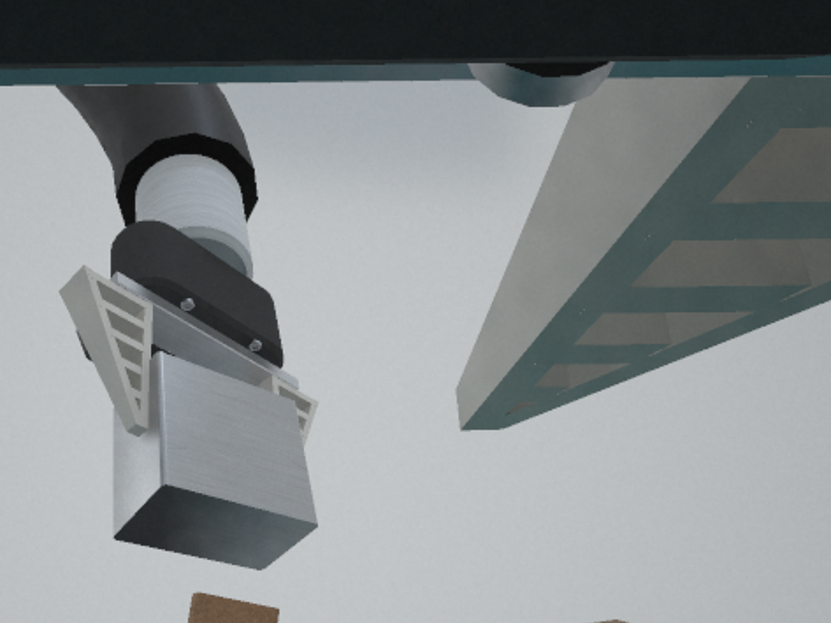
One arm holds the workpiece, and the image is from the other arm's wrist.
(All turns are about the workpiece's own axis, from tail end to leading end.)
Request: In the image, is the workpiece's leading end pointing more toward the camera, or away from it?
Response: Toward

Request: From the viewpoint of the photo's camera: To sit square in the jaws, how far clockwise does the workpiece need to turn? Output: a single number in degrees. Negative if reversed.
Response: 10

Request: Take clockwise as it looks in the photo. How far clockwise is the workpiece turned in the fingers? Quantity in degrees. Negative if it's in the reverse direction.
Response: -10

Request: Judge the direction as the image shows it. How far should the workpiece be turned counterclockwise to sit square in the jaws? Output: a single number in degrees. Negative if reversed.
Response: -10

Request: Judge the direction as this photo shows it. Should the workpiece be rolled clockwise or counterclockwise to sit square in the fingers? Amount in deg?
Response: Clockwise, 10°
